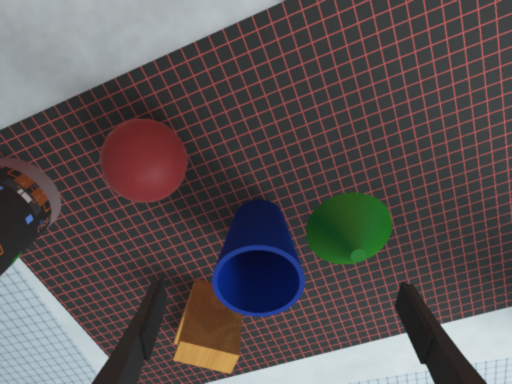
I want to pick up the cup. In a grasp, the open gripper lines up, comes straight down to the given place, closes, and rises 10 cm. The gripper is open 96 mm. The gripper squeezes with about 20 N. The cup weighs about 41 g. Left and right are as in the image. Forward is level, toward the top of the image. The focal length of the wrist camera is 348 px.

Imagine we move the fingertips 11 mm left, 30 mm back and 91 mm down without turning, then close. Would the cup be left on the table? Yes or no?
Yes

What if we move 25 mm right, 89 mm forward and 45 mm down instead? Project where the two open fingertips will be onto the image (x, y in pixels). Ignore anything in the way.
(226, 49) and (460, 51)

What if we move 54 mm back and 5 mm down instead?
(181, 363) and (372, 366)

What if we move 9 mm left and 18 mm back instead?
(150, 320) and (369, 323)

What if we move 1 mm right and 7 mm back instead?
(170, 302) and (397, 305)

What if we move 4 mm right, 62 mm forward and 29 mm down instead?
(174, 124) and (410, 127)

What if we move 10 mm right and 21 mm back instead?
(194, 326) and (412, 329)
